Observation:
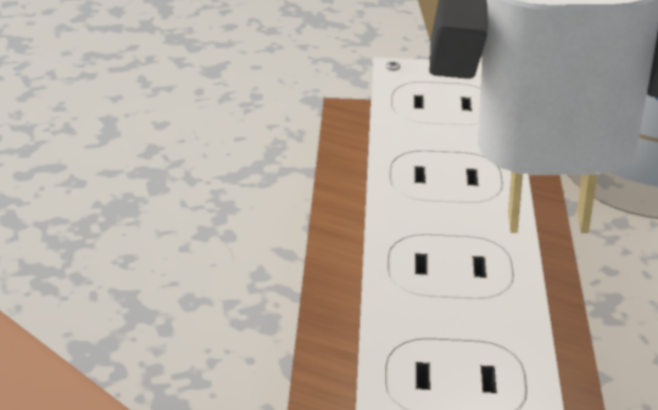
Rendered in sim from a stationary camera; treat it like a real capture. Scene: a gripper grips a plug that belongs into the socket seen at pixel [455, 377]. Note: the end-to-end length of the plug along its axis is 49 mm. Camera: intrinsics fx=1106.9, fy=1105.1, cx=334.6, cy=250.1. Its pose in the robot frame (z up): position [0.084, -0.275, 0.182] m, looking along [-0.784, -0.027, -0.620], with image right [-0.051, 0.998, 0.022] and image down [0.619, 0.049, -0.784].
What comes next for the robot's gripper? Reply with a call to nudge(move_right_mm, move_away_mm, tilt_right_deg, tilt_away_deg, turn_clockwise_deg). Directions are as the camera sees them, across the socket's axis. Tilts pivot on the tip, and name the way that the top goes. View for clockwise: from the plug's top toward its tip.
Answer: nudge(-12.6, -12.8, 3, 3, 0)
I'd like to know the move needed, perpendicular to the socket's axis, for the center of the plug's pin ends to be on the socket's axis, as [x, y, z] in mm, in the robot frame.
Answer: [10.6, -14.5, 0.0]
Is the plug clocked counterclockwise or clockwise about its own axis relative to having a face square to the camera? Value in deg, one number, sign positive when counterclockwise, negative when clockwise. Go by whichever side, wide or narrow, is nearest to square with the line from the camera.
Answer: 9
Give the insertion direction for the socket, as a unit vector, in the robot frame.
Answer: [0.00, 0.00, -1.00]
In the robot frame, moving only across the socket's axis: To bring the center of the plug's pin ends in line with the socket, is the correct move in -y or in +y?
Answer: -y
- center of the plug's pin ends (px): [547, 223]
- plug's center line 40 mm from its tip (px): [569, 30]
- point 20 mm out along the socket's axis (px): [465, 299]
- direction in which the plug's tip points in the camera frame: [0.04, 0.76, 0.65]
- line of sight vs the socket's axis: 46°
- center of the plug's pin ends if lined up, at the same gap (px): [471, 255]
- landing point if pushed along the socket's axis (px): [526, 343]
